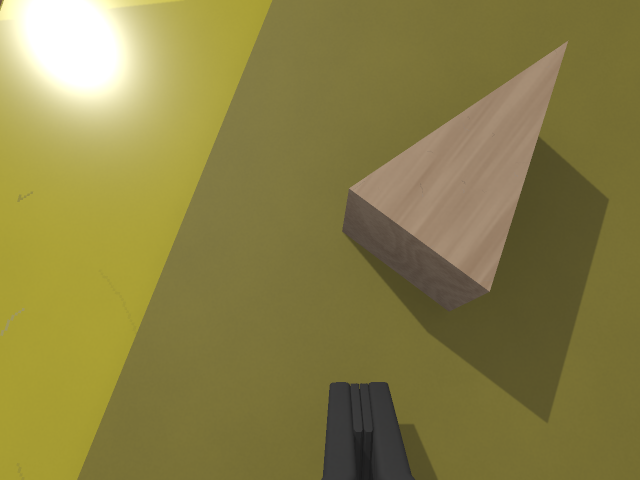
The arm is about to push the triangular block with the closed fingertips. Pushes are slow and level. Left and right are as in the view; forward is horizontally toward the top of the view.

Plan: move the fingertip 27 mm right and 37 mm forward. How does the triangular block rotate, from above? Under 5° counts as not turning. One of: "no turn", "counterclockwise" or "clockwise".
counterclockwise

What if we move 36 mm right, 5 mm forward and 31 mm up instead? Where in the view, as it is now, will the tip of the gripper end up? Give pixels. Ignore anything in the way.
(540, 396)
